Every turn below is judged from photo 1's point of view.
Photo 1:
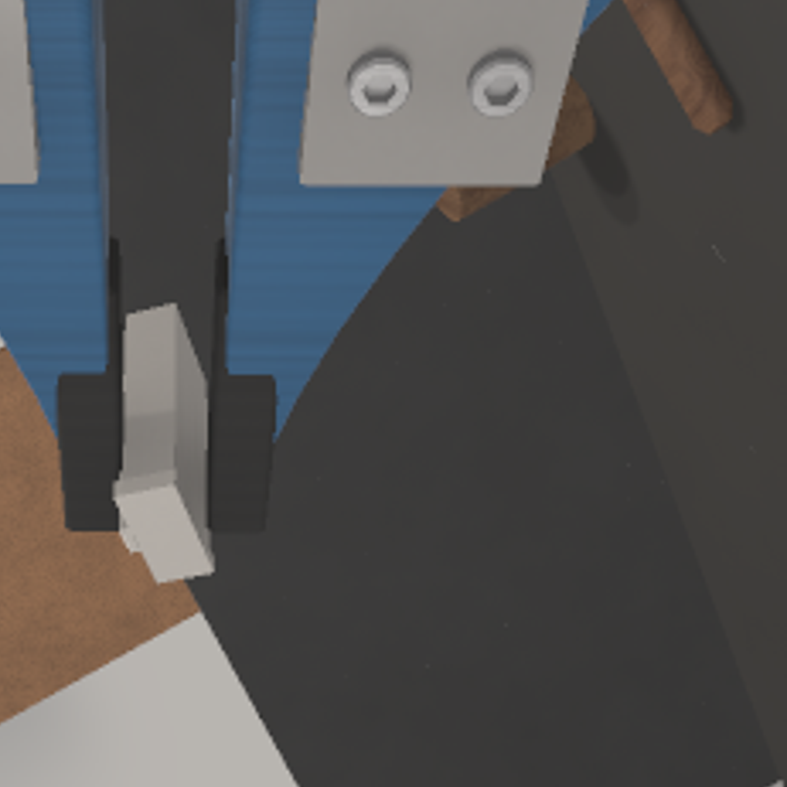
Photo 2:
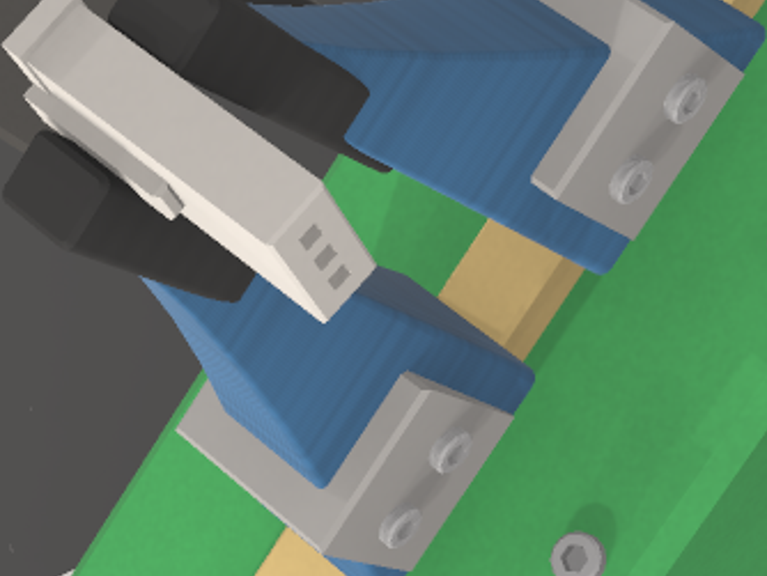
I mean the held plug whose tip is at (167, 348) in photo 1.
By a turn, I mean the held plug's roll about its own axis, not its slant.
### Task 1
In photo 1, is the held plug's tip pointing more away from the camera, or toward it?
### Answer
away
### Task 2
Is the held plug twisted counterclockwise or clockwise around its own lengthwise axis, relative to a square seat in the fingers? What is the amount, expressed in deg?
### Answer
counterclockwise, 18°
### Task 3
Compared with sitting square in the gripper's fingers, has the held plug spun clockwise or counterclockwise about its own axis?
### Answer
counterclockwise
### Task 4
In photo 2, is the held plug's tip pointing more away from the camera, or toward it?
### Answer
toward
